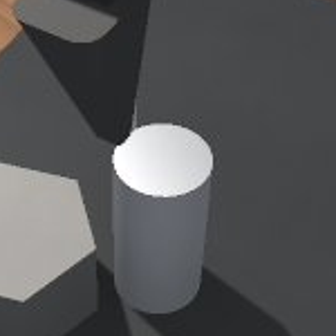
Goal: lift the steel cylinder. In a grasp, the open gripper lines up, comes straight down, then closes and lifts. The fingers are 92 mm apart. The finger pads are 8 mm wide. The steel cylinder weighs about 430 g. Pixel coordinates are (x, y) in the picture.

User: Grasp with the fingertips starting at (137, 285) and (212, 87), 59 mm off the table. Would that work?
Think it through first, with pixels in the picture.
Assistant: Way in: clear.
The fingers overlap it by 7 mm from their tips.
Width at the pads: 32 mm
Once gripped, the pads press on it about 5° from head-on.
Weight: about 430 g
Center of mass: (159, 222), 6 mm horizontally from the middle of where it's gripped
The pads can hold that.
Answer: Yes
